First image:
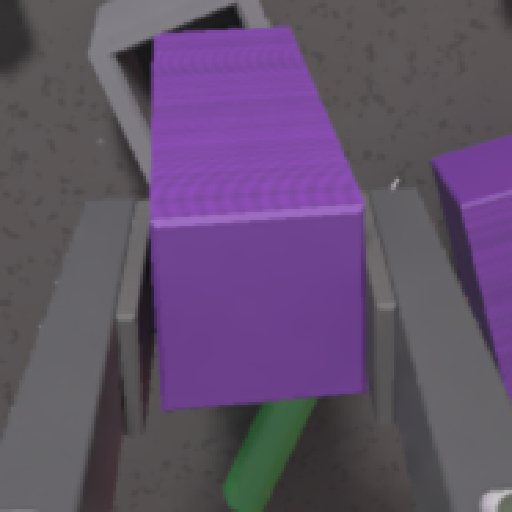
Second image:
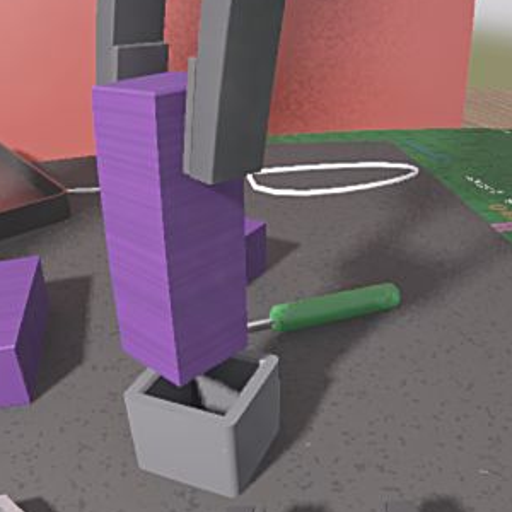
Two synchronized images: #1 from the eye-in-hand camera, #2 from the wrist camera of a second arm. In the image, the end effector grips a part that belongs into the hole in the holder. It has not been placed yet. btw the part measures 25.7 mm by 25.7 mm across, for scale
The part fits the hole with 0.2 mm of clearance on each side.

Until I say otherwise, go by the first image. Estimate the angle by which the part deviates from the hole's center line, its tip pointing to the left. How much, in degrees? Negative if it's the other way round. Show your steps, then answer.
Tip at [224, 92]
50 mm back along its center line: [245, 213]
If it were straight, that would be at [245, 213]
The difference has a component of 0.0 px to the right
At about 6.9 px/mm, that's 0.0 / 6.9 = 0.0 mm
Its back end leans asin(0.0 / 50) = 0° that way
=> 0
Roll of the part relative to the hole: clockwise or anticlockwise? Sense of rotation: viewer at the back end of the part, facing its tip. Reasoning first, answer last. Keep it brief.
Across its tip, its midline runs from [161, 96] to [286, 88]
Matched to the hole, that would run from [166, 116] to [282, 68]
So it's rolled about 20° clockwise
=> Clockwise
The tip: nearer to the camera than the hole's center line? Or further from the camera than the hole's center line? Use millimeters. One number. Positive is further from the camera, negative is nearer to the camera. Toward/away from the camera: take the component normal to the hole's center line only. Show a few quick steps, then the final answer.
The first image: tip at [224, 92], hole at [200, 89]
The second image: tip at [185, 350], hole at [202, 376]
Let g be the gap along the axis, d the offset away from the first image's camera, and s the offset to the right in the first image
s ≈ 4.5 mm
In the first image it looks 1.1 mm out along the axis: 0.35 g + 0.94 d - 0.03 s = 1.1
In the second image it looks 7.8 mm out along the axis: 0.81 g + 0.41 d + 0.42 s = 7.8
Solving: g = 8.2 mm, d = -1.7 mm
=> -1.7
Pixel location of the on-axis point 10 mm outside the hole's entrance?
[202, 107]
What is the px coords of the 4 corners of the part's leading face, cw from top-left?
[158, 36], [284, 28], [288, 146], [165, 155]
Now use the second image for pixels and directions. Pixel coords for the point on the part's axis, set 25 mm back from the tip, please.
[177, 271]
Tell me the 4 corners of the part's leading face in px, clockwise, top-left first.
[127, 352], [189, 319], [244, 348], [180, 386]
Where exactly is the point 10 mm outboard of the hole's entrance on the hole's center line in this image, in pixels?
[200, 347]
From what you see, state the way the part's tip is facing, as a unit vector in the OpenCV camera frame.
[-0.04, 0.82, 0.57]
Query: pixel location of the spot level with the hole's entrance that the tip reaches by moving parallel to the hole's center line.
[187, 373]
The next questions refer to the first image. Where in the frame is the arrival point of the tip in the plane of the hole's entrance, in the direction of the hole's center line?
[221, 78]
